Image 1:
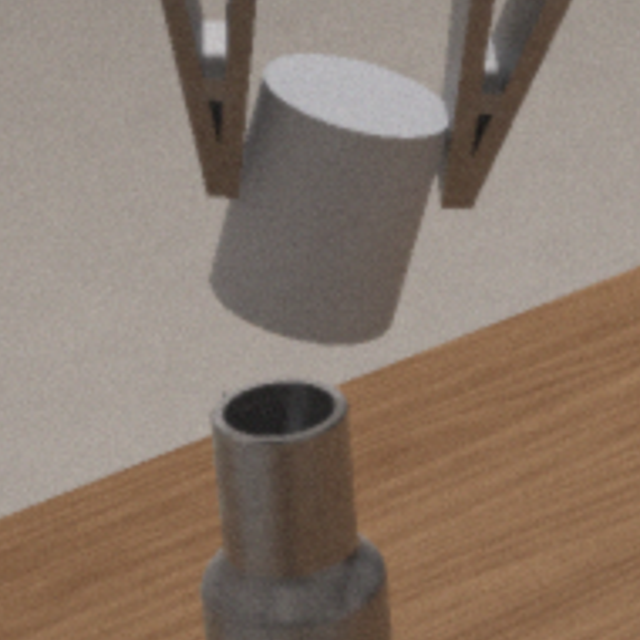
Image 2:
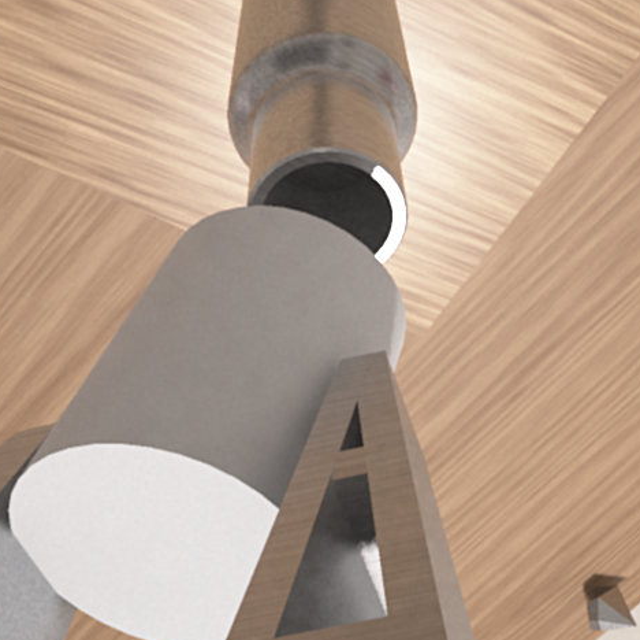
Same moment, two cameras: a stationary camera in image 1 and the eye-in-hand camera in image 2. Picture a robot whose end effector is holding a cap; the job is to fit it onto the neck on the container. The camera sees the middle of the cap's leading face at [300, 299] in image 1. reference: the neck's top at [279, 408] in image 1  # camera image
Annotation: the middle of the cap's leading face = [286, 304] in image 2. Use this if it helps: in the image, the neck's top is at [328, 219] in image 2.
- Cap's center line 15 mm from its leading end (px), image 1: [330, 192]
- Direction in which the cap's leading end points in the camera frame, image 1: [-0.27, 0.91, 0.30]
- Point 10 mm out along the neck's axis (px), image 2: [329, 271]
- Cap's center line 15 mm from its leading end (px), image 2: [229, 420]
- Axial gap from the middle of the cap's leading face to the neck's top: 15.8 mm
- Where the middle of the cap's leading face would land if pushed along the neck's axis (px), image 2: [288, 218]
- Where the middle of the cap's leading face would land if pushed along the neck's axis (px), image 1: [310, 412]
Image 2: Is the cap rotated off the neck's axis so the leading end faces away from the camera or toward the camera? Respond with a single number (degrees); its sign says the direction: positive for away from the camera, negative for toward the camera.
-6
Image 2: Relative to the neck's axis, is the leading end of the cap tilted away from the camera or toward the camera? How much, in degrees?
6° toward
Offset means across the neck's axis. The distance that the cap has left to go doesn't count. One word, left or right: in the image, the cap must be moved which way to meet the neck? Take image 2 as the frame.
right
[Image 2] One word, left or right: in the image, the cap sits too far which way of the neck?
left
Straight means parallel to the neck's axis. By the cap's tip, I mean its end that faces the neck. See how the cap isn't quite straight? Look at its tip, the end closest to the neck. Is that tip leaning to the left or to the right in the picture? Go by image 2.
Right
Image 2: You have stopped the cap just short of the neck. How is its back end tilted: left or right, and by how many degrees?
Left, 17°
